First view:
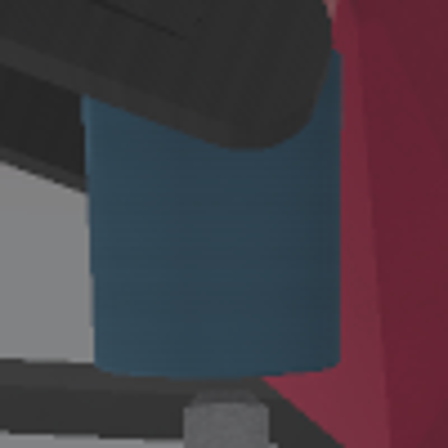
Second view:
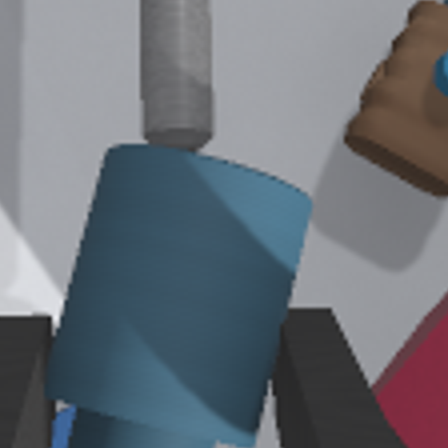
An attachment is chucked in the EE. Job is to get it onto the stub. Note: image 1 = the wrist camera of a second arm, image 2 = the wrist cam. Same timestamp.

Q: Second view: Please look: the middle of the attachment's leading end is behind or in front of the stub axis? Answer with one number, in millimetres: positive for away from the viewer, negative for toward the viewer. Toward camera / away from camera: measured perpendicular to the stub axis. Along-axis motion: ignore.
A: 0
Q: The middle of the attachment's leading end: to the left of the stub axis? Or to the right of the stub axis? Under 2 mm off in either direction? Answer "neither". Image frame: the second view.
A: right
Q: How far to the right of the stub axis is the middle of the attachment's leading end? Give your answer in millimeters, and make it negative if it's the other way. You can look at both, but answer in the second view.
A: +3
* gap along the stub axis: 2 mm
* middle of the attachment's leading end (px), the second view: [209, 177]
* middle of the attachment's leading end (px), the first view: [217, 365]
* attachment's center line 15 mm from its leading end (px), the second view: [164, 352]
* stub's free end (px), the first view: [225, 394]
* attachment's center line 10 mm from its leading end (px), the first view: [214, 221]
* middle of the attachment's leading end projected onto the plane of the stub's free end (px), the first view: [218, 399]
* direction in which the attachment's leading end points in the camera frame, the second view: [0.24, -0.95, 0.18]
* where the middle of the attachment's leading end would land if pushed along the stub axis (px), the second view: [209, 147]
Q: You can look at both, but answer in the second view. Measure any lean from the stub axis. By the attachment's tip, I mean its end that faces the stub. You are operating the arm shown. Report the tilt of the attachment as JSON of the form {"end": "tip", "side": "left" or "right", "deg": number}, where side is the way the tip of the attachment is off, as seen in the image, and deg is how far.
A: {"end": "tip", "side": "right", "deg": 16}
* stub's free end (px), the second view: [178, 149]
